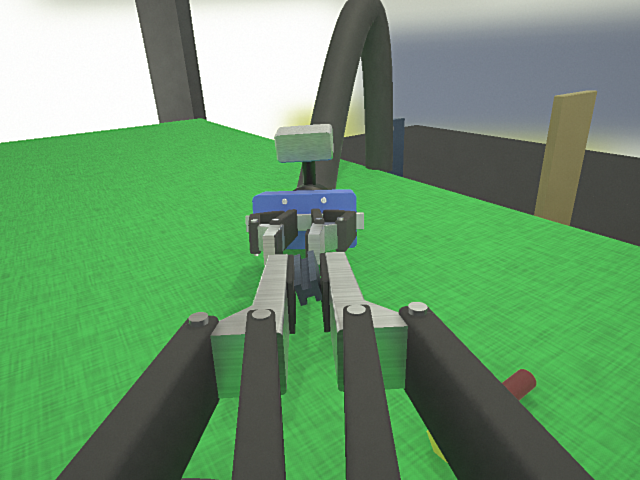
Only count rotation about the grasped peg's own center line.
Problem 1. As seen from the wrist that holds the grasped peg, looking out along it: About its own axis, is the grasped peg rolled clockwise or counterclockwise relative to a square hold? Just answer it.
counterclockwise
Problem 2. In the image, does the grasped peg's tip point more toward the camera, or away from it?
away
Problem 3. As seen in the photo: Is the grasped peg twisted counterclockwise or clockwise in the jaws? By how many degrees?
counterclockwise, 14 deg
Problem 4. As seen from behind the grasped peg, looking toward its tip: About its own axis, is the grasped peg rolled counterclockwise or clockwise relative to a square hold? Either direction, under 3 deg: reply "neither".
counterclockwise
